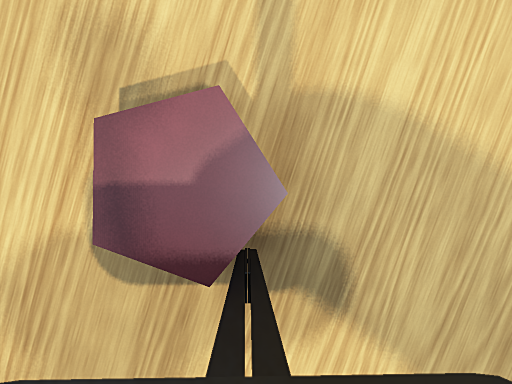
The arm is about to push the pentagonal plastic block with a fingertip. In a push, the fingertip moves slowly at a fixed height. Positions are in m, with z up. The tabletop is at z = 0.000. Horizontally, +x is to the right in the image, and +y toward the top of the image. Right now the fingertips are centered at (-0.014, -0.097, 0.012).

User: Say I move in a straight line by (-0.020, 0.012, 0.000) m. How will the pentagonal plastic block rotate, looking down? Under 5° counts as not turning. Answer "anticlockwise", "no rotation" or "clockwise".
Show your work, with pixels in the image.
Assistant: The push goes from (247, 262) to (201, 236).
In the image, it goes mostly left.
The center of mass is at (186, 182).
The push's line passes below the center of mass.
Pushing left, below the center of mass, turns it clockwise.
Answer: clockwise

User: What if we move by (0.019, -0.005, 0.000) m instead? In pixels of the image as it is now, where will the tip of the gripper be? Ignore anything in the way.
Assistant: (291, 273)
